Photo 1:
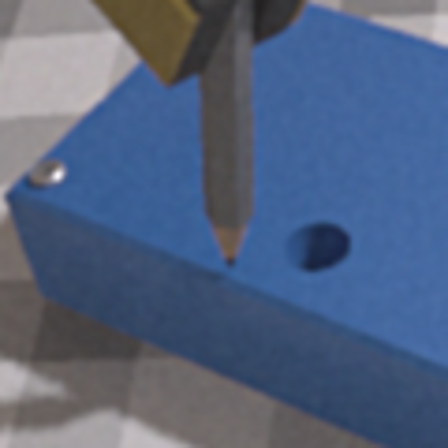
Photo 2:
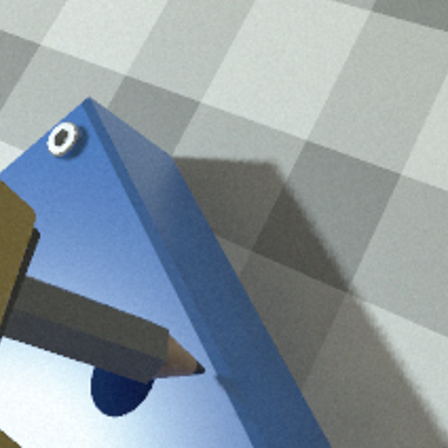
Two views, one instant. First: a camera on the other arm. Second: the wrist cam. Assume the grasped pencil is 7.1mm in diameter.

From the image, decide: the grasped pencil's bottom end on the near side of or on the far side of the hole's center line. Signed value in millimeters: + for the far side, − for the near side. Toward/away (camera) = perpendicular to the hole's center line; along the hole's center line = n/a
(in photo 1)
-1

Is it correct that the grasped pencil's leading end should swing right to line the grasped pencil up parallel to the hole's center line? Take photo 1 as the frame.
yes

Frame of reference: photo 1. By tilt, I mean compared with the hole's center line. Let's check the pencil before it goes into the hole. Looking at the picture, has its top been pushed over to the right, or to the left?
Right

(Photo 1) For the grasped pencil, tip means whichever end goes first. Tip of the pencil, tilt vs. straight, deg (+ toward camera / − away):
3.2°

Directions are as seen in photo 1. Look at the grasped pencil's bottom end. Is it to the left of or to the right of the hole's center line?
left

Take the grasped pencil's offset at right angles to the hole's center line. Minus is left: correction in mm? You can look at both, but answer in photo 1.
13 mm
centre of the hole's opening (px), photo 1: (317, 246)
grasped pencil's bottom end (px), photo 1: (230, 266)
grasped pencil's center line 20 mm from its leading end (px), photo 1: (227, 153)
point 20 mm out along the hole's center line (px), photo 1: (295, 143)
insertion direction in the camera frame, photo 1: [0.07, 0.63, 0.78]
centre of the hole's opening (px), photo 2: (123, 375)
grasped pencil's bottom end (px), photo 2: (203, 371)
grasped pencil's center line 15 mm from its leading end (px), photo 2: (114, 340)
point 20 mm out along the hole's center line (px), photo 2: (25, 326)
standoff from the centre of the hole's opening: 1 mm
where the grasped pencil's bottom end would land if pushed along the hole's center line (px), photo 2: (209, 374)
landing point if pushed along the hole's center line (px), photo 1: (232, 273)

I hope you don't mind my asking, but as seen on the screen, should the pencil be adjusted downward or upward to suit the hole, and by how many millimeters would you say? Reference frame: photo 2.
Downward, 5 mm

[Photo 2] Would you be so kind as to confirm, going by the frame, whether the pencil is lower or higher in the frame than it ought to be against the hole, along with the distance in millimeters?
Higher, 5 mm
